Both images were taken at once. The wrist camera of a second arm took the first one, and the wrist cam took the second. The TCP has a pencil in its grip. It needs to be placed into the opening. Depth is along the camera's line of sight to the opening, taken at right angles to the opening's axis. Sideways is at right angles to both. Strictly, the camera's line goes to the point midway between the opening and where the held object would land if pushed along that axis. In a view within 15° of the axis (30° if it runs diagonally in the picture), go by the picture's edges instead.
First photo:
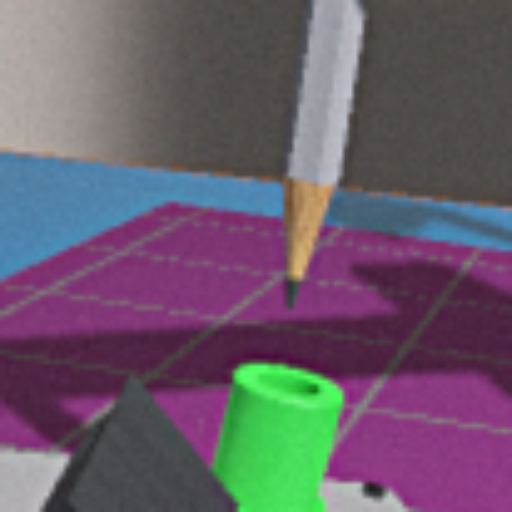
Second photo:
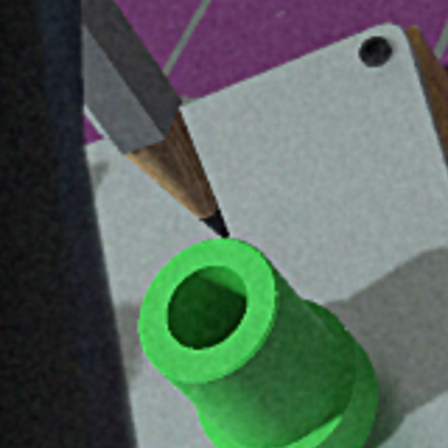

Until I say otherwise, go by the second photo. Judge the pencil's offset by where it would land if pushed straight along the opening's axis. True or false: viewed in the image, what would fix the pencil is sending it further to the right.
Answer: False
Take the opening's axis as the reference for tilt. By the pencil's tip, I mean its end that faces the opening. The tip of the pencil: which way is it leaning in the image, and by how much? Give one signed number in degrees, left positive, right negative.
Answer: 4°
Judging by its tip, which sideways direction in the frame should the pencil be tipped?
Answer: Right
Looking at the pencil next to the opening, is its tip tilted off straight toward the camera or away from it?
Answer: Its tip is tilted off toward the camera.
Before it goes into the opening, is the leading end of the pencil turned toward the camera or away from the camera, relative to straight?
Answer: toward
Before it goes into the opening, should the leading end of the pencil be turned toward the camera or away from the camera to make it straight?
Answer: away
